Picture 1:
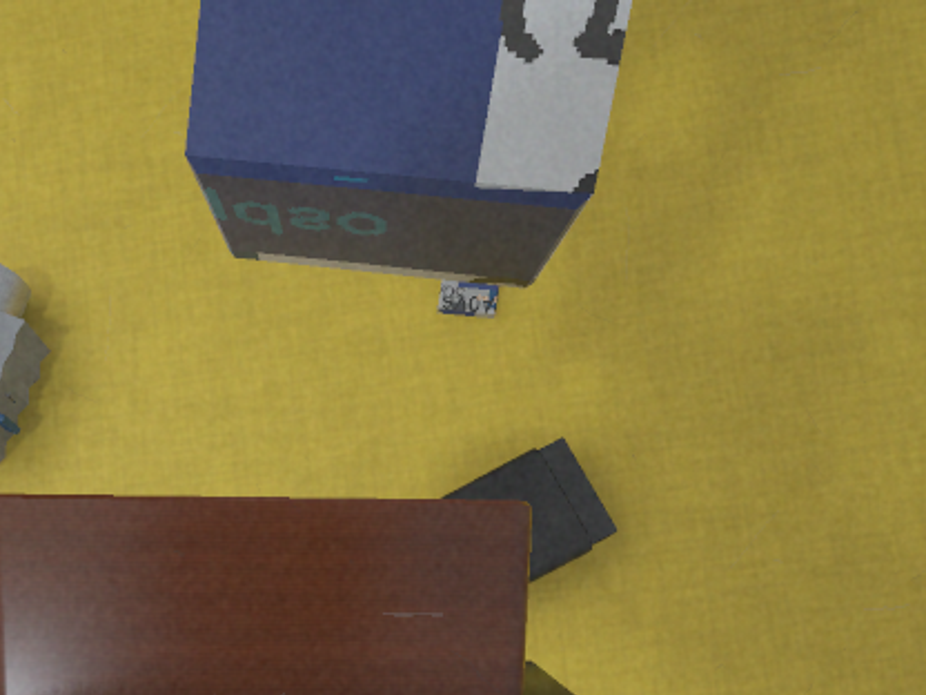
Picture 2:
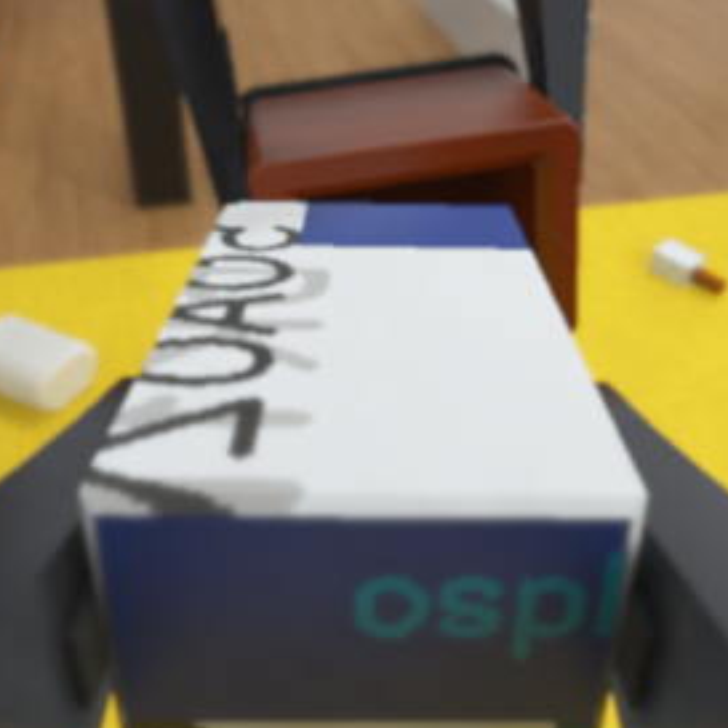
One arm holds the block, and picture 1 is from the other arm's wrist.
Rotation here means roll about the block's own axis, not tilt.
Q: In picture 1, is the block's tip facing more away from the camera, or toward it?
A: toward
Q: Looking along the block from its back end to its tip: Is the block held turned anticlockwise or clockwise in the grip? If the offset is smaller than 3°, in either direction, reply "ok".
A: ok
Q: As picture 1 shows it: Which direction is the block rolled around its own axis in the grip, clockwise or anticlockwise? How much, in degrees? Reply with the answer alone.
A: 0°
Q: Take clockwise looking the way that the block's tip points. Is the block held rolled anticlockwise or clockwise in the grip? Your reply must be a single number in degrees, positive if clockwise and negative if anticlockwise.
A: 0
